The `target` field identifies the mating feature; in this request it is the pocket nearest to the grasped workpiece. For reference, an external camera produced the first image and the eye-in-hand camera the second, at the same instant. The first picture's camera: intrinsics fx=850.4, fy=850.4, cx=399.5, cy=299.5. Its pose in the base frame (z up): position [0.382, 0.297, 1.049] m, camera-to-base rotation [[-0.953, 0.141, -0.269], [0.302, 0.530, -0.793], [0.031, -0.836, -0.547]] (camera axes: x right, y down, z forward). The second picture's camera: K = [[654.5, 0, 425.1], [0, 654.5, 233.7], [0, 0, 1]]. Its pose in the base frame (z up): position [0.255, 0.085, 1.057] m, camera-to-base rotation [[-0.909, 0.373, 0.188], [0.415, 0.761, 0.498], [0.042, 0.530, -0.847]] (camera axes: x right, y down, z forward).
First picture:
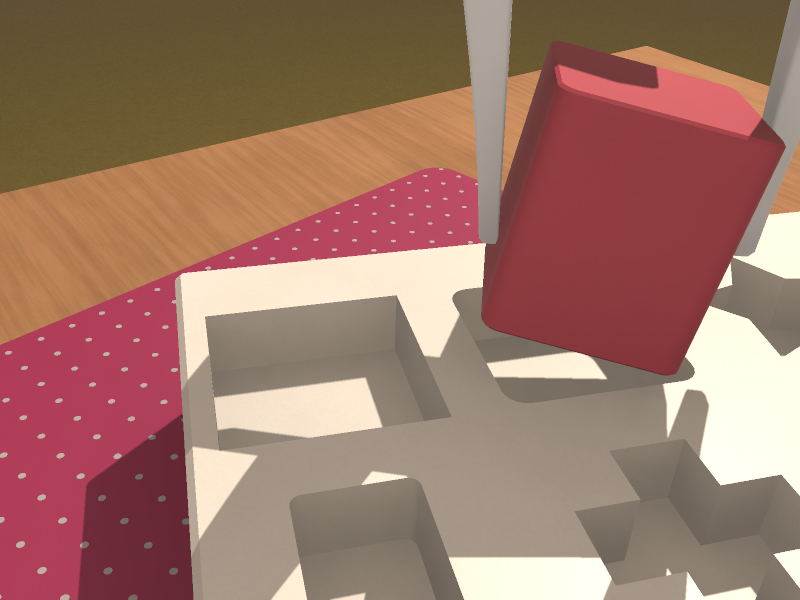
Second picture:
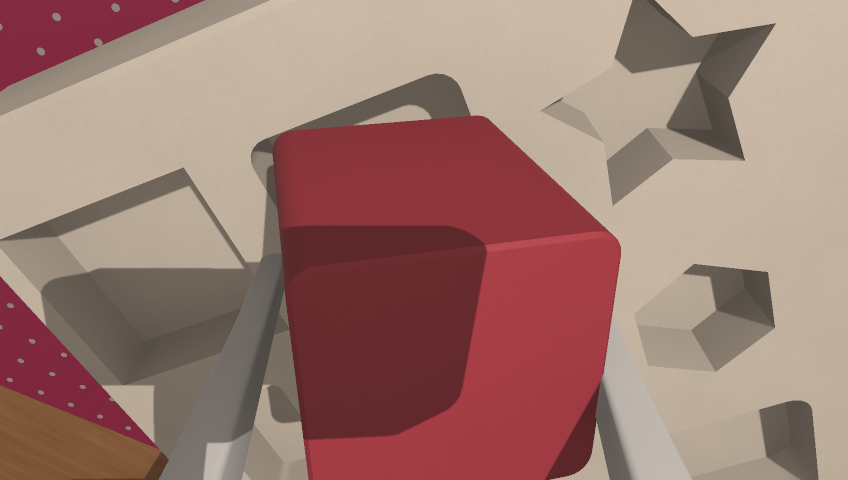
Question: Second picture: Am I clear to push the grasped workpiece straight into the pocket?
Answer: No. Swing the grasped workpiece's back end 11° left and 5° farther from the camera, pivoting on its leading end. Turn it 21° counterclockwise, as seen from its back end. Then push it straight in.
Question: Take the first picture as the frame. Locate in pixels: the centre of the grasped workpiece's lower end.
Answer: (573, 305)
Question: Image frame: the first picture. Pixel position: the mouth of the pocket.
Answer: (566, 331)
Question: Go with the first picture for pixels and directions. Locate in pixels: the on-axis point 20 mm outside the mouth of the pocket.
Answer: (578, 261)
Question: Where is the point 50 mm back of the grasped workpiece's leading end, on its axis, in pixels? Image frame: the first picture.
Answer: (650, 106)
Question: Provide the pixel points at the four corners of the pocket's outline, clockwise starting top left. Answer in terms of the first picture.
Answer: (446, 291), (611, 272), (703, 378), (509, 406)
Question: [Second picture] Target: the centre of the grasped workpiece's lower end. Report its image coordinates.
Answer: (390, 223)
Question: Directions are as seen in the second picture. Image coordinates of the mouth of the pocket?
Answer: (388, 201)
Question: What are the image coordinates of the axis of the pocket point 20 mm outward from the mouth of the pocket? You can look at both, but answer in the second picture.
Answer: (388, 251)
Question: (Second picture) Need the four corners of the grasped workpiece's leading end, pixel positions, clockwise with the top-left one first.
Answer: (273, 134), (491, 116), (484, 296), (296, 323)
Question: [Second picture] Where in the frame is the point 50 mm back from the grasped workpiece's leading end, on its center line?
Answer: (453, 371)
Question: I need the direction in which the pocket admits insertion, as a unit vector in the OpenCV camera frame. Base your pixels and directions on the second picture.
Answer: [-0.04, -0.53, 0.85]
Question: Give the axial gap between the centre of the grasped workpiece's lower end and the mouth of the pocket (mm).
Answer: 8.3 mm
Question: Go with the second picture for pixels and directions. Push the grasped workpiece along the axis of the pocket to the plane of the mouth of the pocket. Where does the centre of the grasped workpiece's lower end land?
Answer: (390, 204)
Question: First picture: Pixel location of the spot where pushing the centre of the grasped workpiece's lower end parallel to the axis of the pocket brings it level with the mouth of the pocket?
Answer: (568, 333)
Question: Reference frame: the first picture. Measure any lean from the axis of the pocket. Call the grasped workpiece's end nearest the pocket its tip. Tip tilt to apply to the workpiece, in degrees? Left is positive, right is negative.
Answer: -10°
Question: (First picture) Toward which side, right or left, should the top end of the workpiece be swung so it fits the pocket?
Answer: left
